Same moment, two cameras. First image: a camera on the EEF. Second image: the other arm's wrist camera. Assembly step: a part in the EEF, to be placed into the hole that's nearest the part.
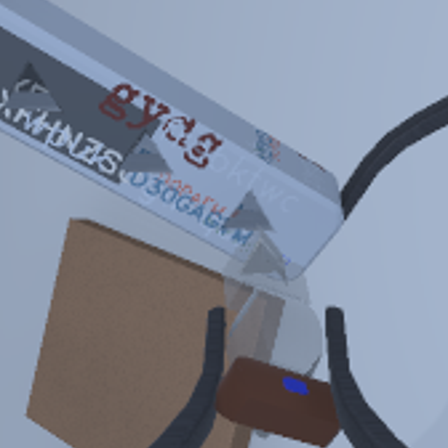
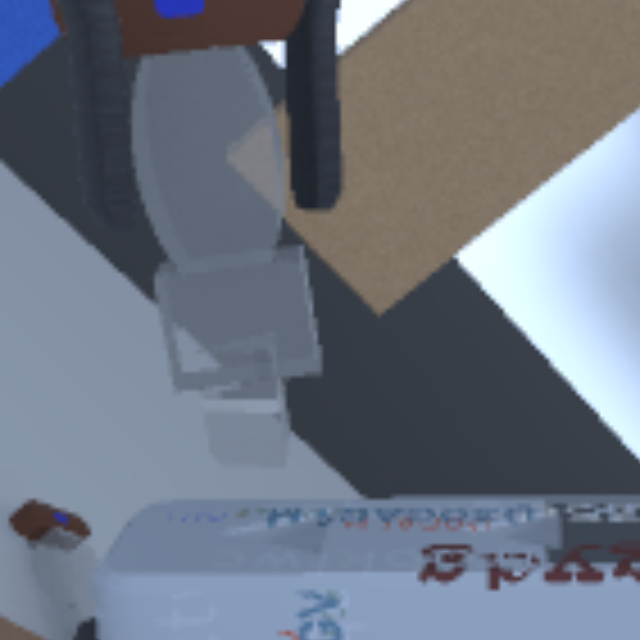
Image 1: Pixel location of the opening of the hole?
(248, 218)
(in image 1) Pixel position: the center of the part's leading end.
(258, 241)
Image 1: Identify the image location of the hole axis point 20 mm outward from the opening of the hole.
(248, 270)
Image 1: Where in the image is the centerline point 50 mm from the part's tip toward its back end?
(286, 417)
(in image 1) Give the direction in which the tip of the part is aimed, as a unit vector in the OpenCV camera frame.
[-0.13, -0.56, 0.82]
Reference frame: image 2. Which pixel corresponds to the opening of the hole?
(290, 530)
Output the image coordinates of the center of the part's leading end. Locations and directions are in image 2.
(264, 458)
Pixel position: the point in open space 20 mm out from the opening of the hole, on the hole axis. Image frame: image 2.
(279, 350)
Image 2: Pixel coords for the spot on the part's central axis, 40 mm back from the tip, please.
(195, 67)
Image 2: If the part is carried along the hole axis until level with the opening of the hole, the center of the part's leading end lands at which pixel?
(269, 533)
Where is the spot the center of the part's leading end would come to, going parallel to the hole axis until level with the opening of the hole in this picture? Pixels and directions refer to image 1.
(258, 220)
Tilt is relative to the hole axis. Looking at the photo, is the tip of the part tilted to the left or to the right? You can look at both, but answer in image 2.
To the right.
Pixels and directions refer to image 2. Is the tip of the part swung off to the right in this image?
Yes.
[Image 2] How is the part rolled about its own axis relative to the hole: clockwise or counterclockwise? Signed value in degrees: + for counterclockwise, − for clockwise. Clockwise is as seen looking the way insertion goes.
6
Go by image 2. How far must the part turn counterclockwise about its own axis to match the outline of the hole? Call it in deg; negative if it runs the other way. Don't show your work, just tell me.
-6
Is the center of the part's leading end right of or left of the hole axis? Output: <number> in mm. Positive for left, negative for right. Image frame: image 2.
2.2
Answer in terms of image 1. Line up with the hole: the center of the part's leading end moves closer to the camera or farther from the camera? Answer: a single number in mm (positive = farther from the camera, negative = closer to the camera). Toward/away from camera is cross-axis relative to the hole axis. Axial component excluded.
-0.6
